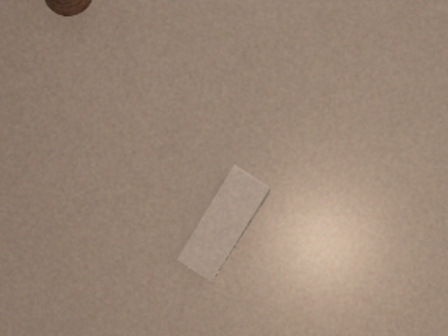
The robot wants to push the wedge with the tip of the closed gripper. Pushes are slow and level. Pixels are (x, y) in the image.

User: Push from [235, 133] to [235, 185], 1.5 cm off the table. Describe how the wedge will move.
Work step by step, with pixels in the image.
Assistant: In the image, it goes mostly down.
The center of mass is at [231, 212].
The push's line passes through the center of mass.
Pushing down, through the center of mass, slides it with almost no turn.
Answer: It slides along with almost no turn.
